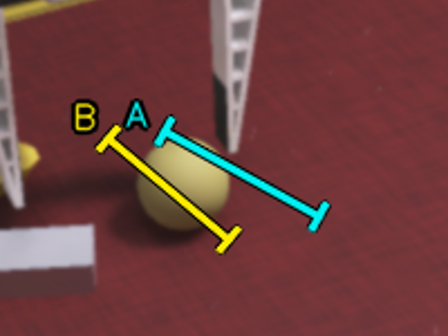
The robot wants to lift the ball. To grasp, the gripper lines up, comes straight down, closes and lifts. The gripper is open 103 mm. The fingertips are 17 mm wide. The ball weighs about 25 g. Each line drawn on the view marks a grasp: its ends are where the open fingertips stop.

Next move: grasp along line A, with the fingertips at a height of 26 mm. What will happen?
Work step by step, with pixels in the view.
Open fingertips: (164, 131) and (318, 216)
Way in: clear.
The fingers overlap it by 13 mm from their tips.
They only catch its edge, so the first finger pushes it aside.
Answer: A finger catches its edge, and pushes it aside.
